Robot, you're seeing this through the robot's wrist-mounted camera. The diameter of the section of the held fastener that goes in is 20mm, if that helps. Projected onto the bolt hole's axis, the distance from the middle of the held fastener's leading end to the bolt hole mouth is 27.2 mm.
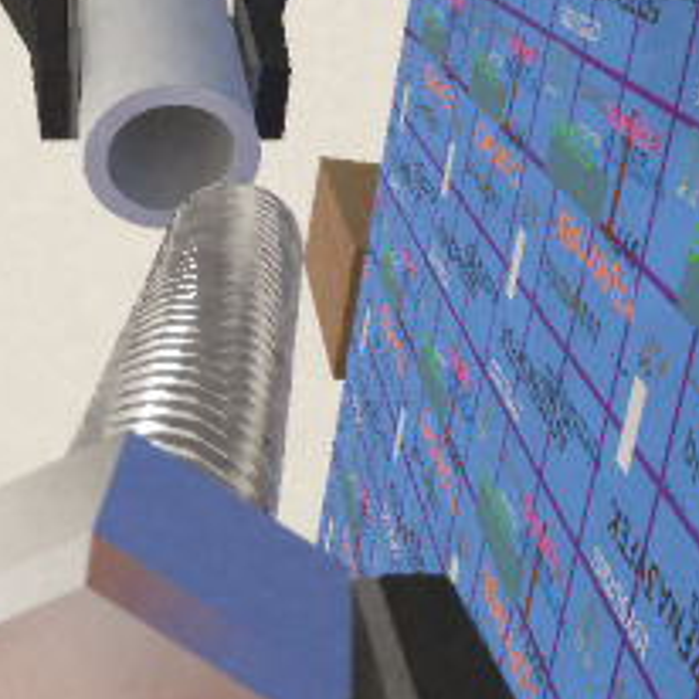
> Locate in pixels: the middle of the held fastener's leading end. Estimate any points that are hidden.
x=235, y=245
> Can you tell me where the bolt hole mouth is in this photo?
x=172, y=159
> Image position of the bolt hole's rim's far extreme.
x=181, y=210
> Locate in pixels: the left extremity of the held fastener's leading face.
x=173, y=252
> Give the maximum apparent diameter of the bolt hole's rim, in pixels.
131
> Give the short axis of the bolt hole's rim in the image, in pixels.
106
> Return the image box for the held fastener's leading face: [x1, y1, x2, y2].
[172, 184, 298, 304]
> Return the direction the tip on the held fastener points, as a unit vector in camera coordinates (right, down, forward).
[0.15, -0.23, 0.96]
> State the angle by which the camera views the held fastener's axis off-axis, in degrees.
18
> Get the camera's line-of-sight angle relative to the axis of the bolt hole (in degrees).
36
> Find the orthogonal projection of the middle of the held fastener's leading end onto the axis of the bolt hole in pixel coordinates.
x=187, y=269
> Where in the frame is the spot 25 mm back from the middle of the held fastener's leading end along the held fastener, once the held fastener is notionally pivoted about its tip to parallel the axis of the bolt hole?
x=258, y=368
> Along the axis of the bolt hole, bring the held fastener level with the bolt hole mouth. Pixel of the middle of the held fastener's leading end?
x=214, y=136
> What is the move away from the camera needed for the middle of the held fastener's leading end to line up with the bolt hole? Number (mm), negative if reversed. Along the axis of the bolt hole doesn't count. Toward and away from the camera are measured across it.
+3.1
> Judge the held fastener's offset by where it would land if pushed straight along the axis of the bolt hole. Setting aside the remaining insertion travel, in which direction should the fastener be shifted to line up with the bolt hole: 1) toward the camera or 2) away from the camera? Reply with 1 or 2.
2
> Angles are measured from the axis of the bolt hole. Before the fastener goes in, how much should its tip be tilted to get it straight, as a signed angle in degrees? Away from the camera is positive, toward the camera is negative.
-24°
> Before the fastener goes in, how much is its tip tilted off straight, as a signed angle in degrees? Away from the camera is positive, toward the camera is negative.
+24°
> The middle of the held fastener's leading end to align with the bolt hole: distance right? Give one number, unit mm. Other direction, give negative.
-7.3
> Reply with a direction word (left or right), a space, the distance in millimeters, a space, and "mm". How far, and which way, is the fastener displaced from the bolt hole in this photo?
right 7.3 mm
